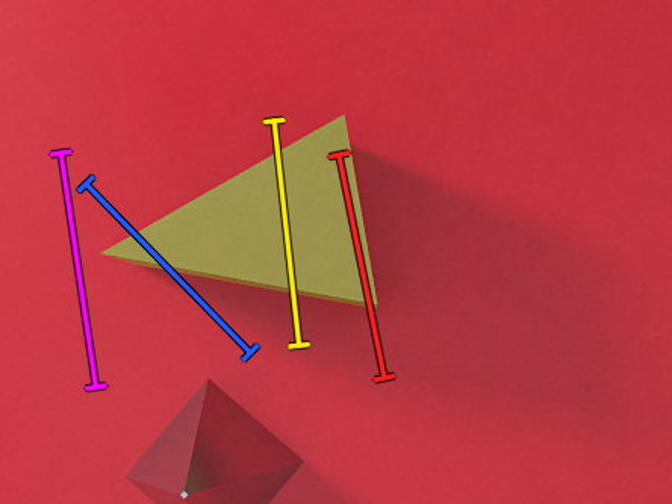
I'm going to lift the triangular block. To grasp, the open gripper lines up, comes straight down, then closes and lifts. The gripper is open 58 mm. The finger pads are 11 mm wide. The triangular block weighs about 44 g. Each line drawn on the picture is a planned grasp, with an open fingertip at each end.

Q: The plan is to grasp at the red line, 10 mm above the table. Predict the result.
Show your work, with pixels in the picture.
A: Open fingertips: (338, 154) and (384, 378)
Way in: a finger hits the triangular block at (344, 115).
Answer: A finger hits the triangular block on the way in.
